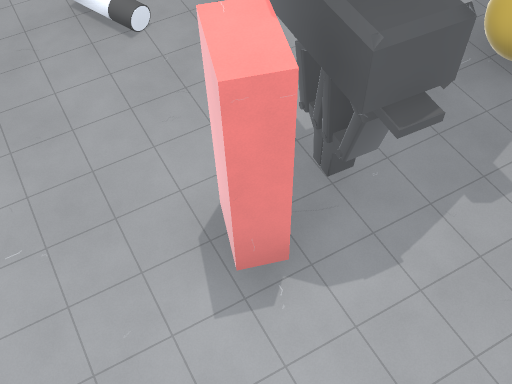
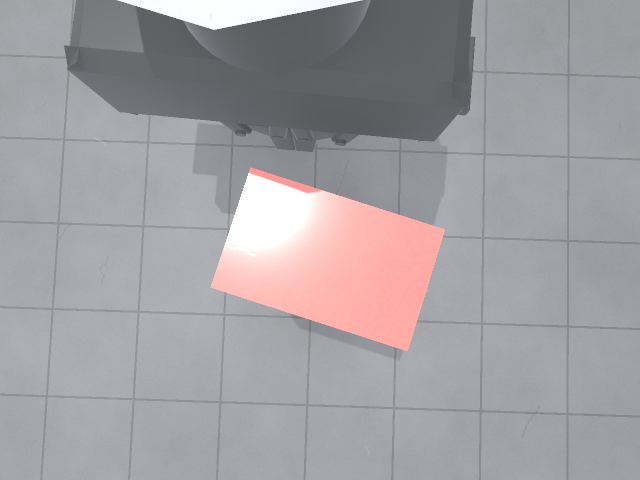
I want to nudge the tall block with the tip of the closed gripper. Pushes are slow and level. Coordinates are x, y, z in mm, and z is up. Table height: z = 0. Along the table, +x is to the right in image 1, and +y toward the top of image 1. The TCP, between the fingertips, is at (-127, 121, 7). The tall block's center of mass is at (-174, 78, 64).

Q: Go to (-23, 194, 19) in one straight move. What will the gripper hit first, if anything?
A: Nothing

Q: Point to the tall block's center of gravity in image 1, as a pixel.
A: (249, 151)
